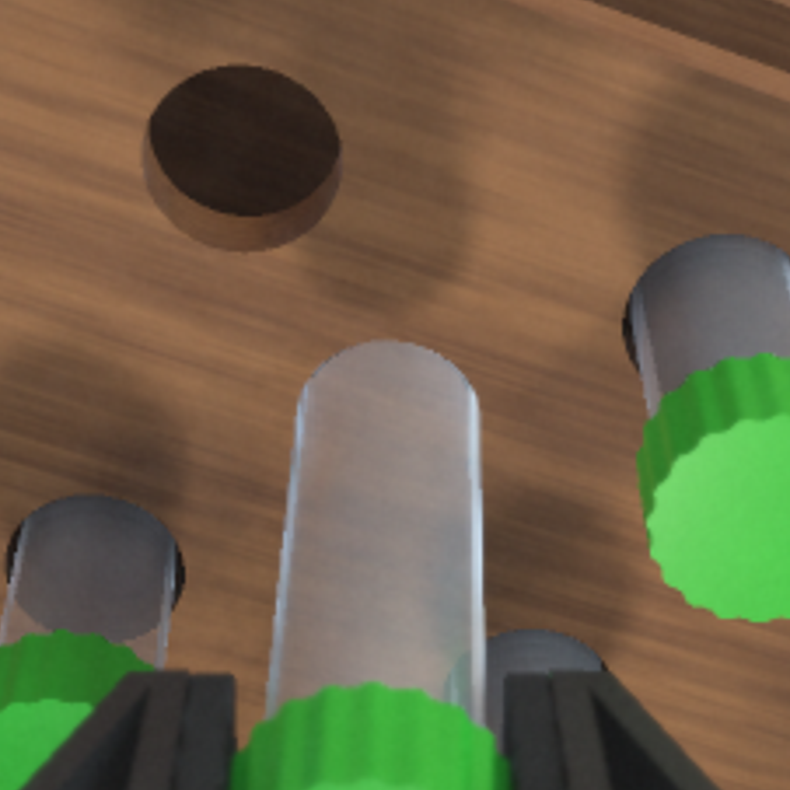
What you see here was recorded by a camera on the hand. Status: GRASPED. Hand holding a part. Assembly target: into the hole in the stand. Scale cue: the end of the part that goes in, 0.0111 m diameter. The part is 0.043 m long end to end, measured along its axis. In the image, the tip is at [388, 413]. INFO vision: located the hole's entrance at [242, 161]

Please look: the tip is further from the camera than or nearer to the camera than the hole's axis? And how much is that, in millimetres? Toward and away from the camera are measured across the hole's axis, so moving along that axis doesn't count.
further, 11 mm

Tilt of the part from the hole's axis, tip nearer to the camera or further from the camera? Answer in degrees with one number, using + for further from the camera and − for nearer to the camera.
-1

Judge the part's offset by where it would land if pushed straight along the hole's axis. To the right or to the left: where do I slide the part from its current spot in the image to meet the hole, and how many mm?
To the left, 10 mm
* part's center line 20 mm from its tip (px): [379, 606]
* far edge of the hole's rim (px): [240, 252]
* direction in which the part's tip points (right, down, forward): [0.03, -0.60, 0.80]
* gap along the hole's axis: 12 mm
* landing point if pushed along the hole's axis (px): [387, 320]
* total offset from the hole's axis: 14 mm
